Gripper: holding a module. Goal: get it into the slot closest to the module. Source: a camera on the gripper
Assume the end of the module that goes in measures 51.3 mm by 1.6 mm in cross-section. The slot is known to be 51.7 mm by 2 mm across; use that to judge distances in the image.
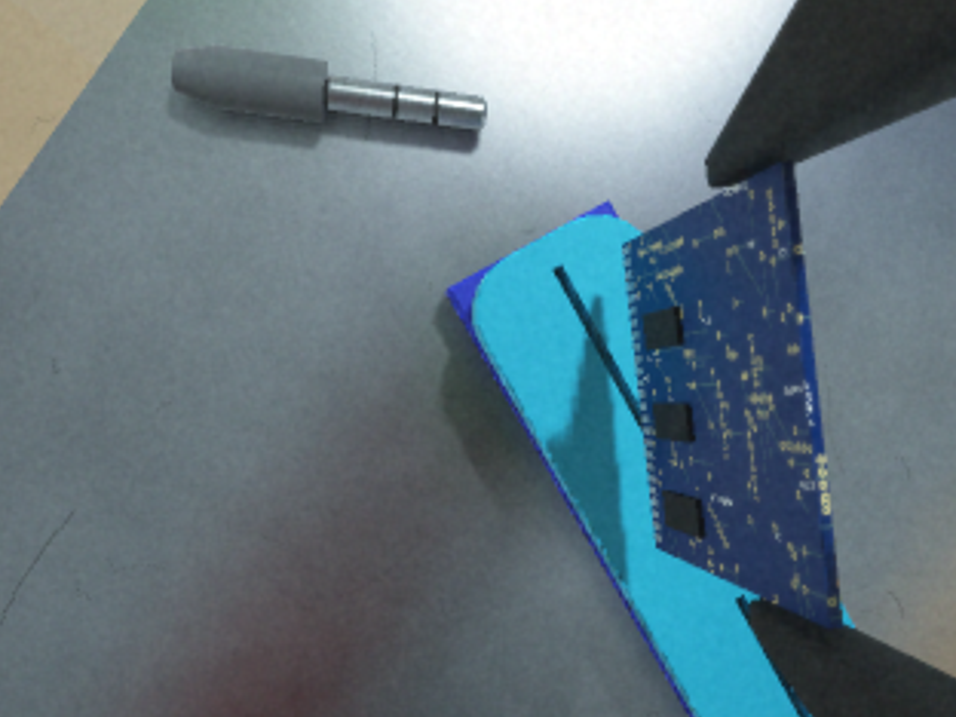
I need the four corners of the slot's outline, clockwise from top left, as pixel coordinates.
[552, 270], [562, 265], [696, 508], [687, 514]
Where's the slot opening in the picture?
[626, 392]
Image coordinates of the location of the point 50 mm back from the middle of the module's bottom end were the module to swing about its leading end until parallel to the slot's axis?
[737, 421]
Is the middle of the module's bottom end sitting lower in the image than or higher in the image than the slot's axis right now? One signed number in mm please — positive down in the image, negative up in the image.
-0.1
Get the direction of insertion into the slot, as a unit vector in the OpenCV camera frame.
[-0.20, -0.06, 0.98]
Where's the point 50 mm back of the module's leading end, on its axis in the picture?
[770, 396]
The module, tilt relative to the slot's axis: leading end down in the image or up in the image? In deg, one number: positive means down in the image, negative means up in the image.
3
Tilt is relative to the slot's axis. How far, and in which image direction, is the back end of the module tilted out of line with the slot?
5° to the right
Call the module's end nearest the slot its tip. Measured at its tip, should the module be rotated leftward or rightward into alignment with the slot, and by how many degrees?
Rightward, 5°
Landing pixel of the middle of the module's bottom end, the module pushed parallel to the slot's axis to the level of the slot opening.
[626, 392]
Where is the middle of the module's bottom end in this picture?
[643, 396]
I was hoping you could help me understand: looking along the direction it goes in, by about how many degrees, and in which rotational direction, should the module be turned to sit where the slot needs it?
23° counterclockwise
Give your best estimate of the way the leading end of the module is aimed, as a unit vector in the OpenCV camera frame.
[-0.29, 0.00, 0.96]
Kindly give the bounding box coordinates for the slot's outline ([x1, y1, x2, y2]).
[552, 265, 696, 514]
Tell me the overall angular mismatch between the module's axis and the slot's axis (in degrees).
6°
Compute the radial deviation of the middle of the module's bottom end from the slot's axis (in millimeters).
0.1 mm
